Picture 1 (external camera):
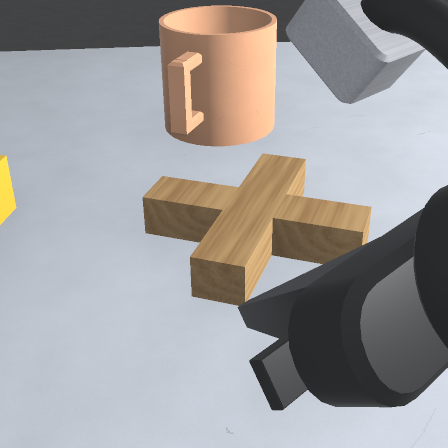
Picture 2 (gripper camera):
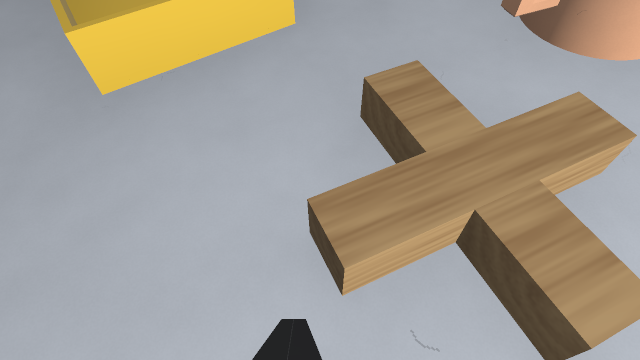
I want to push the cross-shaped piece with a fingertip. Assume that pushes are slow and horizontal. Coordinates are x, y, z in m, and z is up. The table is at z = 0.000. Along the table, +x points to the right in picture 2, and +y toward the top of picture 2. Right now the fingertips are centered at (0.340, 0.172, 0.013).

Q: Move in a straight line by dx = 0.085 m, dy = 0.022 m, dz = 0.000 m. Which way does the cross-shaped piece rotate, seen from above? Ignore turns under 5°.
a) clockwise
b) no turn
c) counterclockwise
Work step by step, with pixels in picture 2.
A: The push goes from (294, 330) to (550, 261).
In picture 2, it goes mostly right.
The center of mass is at (471, 184).
The push's line passes below the center of mass.
Pushing right, below the center of mass, turns it counterclockwise.
Answer: c
